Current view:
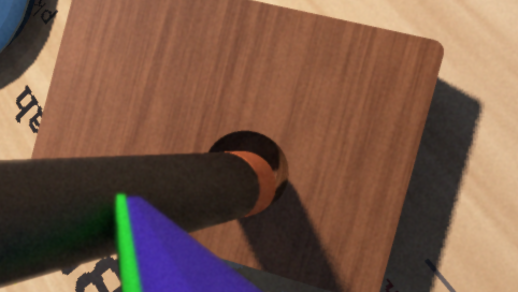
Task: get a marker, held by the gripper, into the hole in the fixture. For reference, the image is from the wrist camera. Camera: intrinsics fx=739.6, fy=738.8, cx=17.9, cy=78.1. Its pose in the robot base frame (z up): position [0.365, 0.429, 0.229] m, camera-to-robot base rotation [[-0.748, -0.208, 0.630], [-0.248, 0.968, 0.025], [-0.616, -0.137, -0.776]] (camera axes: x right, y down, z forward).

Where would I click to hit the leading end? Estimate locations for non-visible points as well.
(244, 183)
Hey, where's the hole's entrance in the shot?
(245, 171)
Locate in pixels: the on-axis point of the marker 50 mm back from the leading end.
(162, 196)
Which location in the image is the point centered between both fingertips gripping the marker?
(31, 213)
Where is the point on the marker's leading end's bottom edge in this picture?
(244, 210)
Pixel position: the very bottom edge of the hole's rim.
(246, 212)
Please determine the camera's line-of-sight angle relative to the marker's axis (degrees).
17°
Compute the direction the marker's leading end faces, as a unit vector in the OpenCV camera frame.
[0.55, 0.07, 0.83]
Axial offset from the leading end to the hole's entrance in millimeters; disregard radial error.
Hard to tell from nearly end-on: probably 0 to 17 mm. A side view would help.
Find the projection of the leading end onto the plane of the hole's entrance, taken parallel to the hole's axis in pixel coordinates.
(242, 179)
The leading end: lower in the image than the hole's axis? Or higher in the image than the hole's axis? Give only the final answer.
Lower
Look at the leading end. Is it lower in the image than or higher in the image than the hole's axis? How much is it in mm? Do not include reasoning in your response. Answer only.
Lower, 2.0 mm
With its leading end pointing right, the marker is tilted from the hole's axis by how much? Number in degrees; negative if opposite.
19
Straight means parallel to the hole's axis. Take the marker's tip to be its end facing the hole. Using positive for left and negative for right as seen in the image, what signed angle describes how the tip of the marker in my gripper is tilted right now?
-19°
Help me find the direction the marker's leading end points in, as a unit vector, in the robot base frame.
[0.10, -0.05, -0.99]
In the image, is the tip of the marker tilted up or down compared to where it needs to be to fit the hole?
down
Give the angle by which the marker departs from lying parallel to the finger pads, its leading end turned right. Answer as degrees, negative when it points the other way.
32
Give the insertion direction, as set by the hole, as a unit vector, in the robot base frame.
[0.43, 0.00, -0.90]
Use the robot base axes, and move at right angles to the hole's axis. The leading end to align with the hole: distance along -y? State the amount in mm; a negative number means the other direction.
2.1
